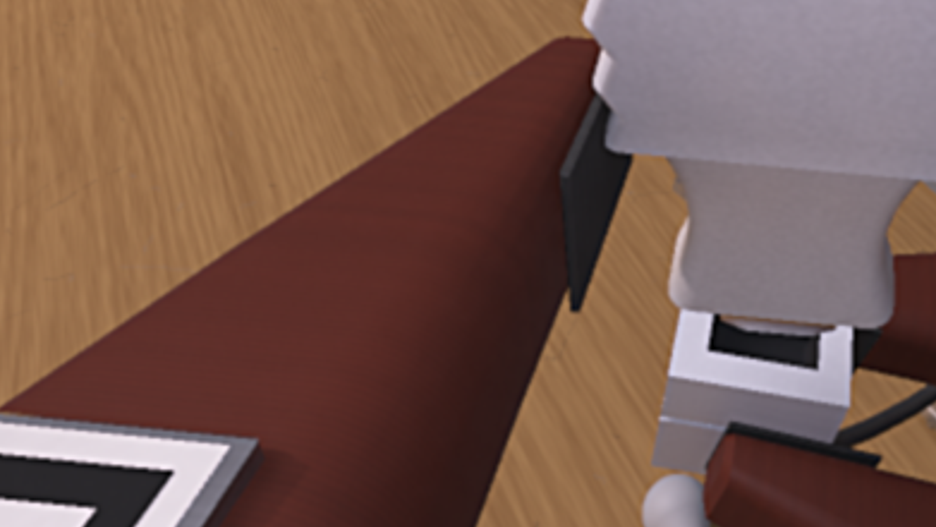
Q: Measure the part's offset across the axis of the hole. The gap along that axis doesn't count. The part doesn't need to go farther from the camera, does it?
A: Yes, it does.
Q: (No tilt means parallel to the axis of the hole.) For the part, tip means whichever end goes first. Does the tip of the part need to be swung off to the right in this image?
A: No.
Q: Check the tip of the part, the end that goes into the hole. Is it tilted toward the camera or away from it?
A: Away from it
